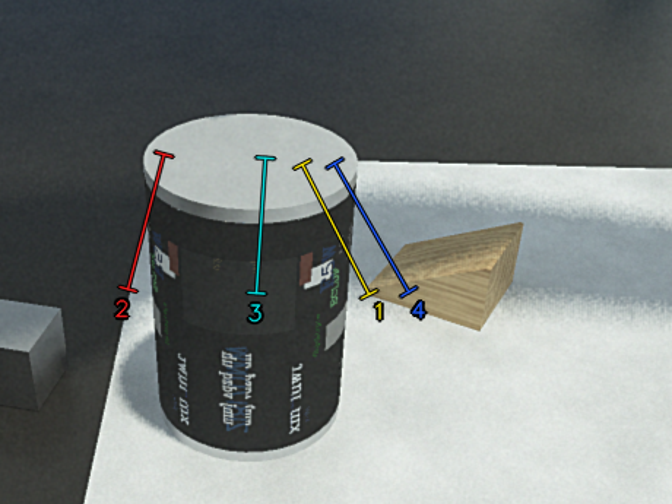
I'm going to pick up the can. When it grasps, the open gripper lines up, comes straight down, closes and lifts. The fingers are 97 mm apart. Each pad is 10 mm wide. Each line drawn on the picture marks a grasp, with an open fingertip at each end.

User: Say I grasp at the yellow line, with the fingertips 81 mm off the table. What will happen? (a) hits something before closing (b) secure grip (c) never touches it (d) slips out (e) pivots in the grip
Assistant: d
